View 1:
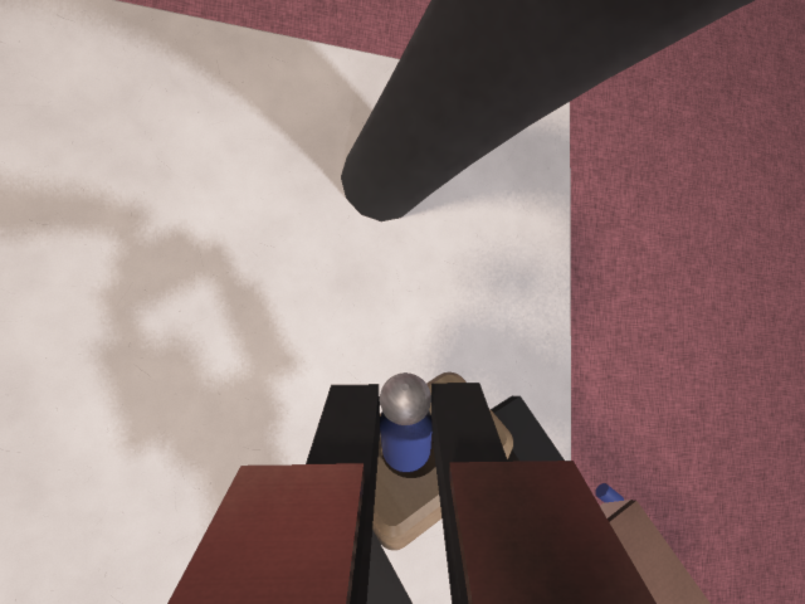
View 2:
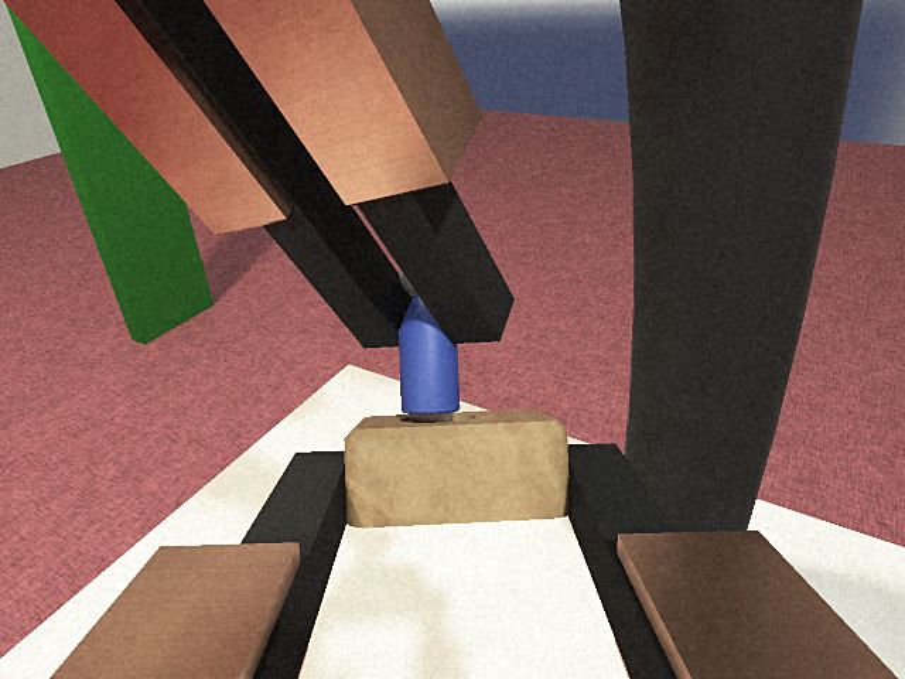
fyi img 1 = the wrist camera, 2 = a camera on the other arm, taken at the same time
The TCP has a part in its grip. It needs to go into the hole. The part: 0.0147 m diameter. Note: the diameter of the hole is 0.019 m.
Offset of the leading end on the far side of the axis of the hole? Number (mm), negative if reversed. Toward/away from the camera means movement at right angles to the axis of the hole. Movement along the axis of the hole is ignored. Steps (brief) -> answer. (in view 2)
View 2: leading end at (430, 411), hole at (437, 418)
View 1: leading end at (406, 448), hole at (411, 447)
Let g be the gap along the axis, d the offset away from view 2's camera, and s the offset to the right in view 2
s ≈ -1.7 mm
In view 2 it looks 1.7 mm out along the axis: 0.99 g + 0.1 d = 1.7
In view 1 it looks -0.3 mm out along the axis: 0.35 g + 0.76 d + 0.54 s = -0.3
Solving: g = 1.7 mm, d = 0.0 mm
Final answer: 0.0
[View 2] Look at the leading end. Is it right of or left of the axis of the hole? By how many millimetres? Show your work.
Leading end at (430, 411), hole at (437, 418)
Gap along the axis ≈ 1.7 mm
Pushed straight in, it lands at (430, 418)
Its miss has a component of 6.9 px left
Scale that way ≈ 4.02 px/mm
Offset = 6.9 / 4.02 = 1.7 mm
Final answer: Left, 1.7 mm
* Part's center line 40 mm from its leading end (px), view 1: (405, 389)
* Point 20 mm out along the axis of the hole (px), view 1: (411, 421)
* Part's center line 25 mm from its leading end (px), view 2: (426, 311)
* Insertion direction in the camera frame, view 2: [0.04, 1.00, -0.05]
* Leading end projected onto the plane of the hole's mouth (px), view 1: (406, 450)
